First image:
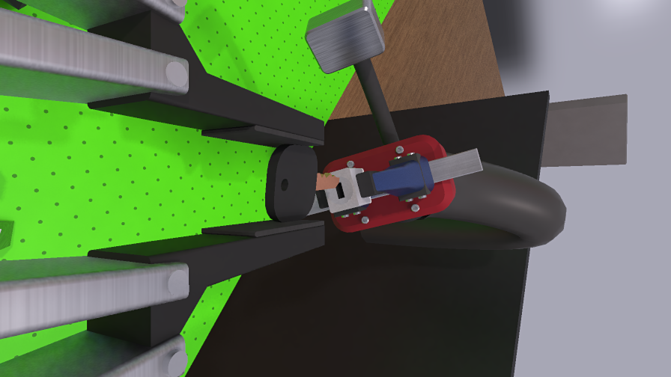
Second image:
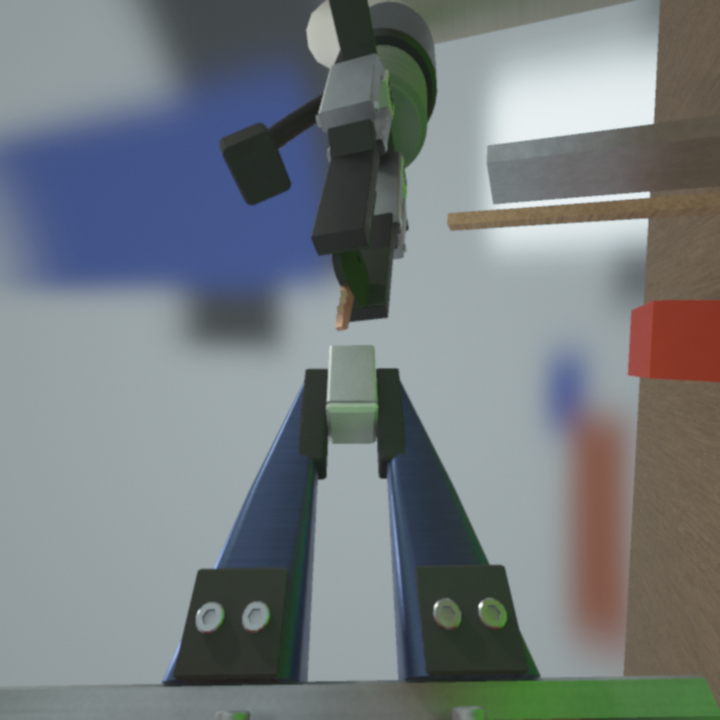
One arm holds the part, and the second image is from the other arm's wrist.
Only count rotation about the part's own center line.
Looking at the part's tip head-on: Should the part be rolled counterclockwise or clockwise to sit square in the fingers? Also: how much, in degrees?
8° clockwise
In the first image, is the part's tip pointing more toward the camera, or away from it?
Away
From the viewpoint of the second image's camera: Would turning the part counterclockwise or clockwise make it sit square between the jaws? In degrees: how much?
8° clockwise
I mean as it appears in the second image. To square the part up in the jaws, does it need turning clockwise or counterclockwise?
Clockwise
